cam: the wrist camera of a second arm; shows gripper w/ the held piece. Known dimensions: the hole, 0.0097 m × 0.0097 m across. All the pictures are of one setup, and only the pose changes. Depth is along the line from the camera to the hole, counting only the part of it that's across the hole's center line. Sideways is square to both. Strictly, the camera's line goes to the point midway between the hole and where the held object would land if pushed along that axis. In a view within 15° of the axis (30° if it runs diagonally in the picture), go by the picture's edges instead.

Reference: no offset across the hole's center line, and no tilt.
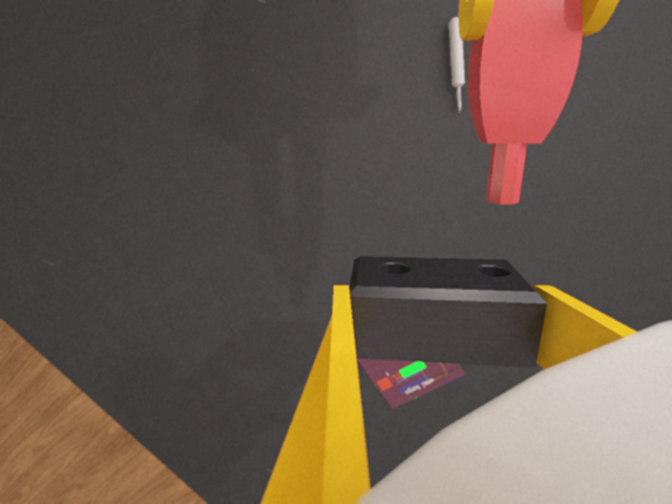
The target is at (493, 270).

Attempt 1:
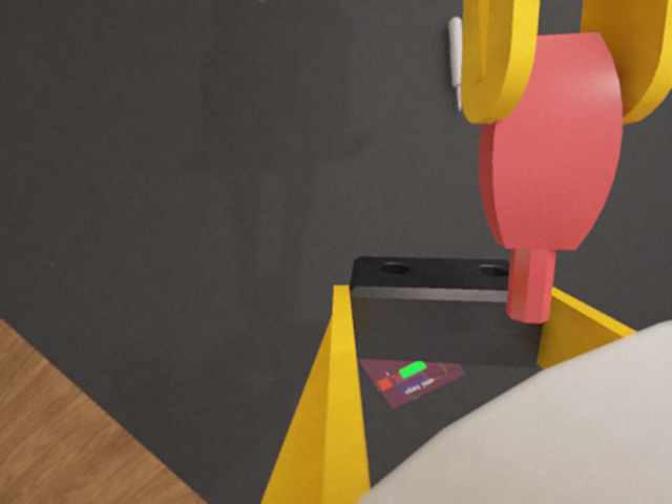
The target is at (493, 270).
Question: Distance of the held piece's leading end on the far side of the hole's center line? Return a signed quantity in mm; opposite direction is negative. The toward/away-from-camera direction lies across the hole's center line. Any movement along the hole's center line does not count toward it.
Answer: -33.3
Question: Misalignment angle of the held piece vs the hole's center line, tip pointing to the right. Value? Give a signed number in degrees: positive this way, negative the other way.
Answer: 3

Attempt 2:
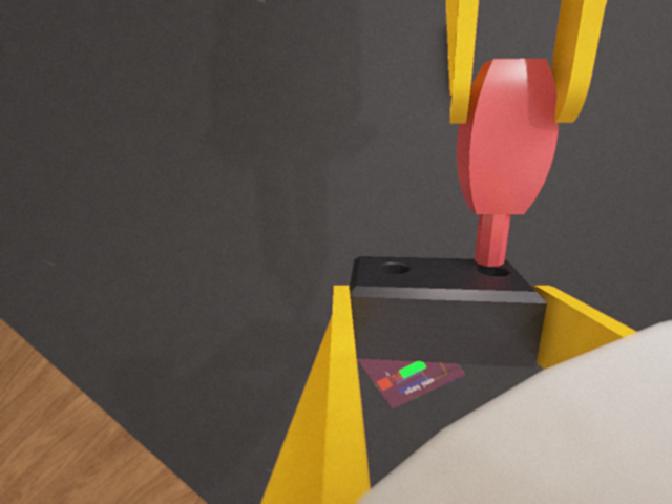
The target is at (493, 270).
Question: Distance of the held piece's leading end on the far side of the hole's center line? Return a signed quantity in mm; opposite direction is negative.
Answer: 4.7
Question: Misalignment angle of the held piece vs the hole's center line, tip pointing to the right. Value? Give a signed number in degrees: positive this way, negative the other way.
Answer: 0

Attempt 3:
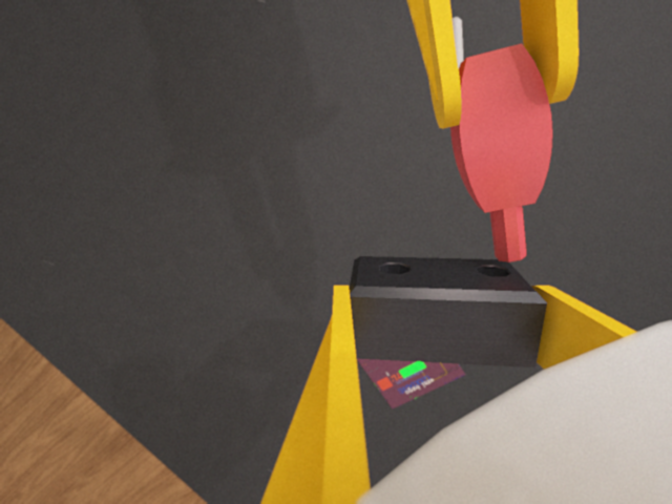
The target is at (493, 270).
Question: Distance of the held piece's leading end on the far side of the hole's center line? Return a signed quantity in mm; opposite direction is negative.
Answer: 3.2
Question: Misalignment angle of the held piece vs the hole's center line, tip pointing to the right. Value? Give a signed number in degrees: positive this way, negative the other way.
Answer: 12

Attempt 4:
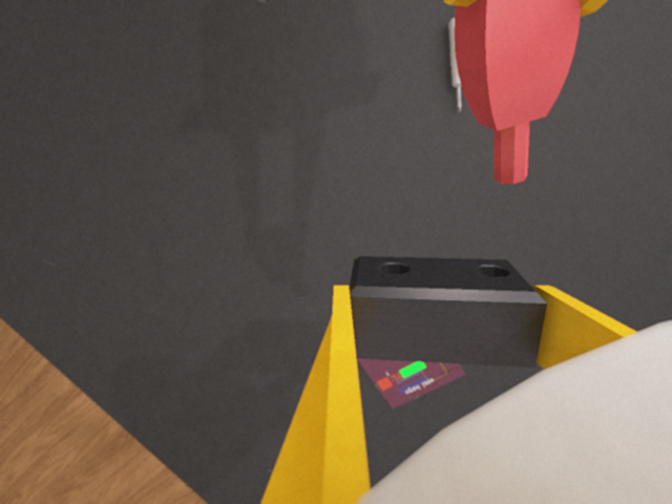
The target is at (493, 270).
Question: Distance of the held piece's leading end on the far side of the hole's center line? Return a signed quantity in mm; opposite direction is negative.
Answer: 1.9
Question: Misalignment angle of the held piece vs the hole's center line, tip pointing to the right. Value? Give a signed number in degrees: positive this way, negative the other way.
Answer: 5
